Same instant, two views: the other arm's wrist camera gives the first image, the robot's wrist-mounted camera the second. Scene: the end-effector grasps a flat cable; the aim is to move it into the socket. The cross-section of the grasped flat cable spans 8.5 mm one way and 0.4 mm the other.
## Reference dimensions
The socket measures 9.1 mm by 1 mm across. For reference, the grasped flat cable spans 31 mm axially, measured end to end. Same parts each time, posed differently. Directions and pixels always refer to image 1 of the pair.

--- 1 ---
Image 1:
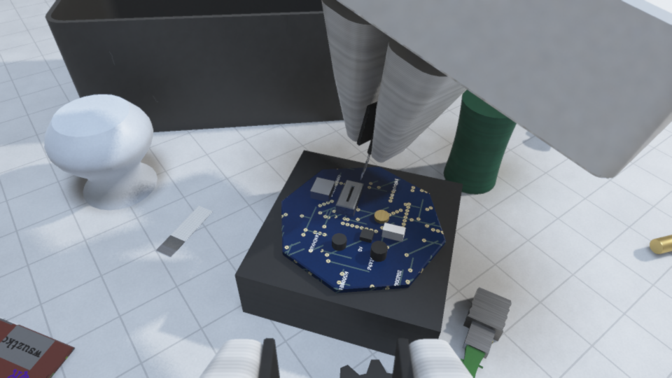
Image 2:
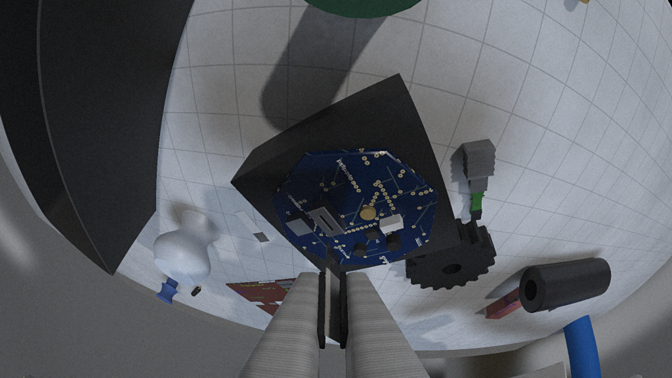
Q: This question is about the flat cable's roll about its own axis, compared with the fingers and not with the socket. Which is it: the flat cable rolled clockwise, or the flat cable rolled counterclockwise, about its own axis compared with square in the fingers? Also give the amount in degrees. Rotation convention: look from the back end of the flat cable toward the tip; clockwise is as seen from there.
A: Counterclockwise, 29.2°
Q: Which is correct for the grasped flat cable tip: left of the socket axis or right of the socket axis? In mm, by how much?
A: Right, 5 mm
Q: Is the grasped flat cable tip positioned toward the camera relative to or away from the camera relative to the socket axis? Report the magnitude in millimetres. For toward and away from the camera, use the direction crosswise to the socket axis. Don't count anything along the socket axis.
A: Toward, 1 mm
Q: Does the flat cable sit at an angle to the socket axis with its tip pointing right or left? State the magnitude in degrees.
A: Left, 9.0°
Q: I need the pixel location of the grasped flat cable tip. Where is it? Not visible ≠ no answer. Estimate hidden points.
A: (363, 172)
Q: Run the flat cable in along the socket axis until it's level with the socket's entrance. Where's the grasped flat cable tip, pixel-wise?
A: (361, 196)
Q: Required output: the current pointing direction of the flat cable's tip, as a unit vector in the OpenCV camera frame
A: [-0.18, 0.67, 0.72]

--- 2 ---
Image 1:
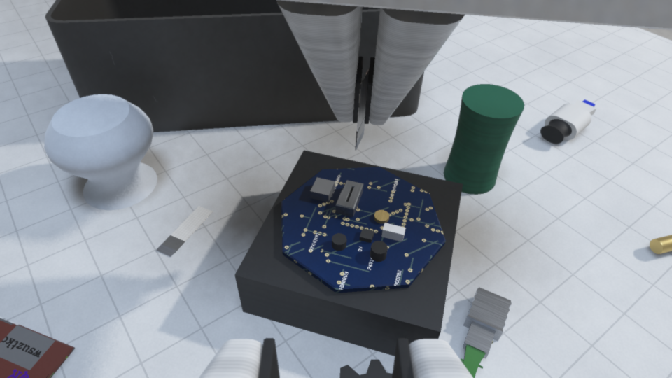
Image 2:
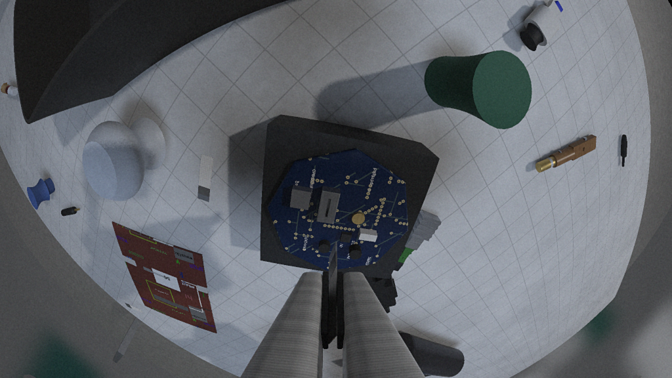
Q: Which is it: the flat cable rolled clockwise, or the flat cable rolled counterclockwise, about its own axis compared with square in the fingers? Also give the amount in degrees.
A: Clockwise, 15.0°
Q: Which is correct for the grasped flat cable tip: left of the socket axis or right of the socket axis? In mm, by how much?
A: Right, 2 mm
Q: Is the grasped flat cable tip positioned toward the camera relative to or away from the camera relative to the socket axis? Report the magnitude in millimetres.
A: 0 mm
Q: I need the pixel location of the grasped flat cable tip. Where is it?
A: (359, 142)
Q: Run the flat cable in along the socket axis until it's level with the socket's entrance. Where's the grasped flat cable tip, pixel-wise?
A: (355, 193)
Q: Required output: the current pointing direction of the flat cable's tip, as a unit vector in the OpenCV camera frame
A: [-0.02, 0.59, 0.81]
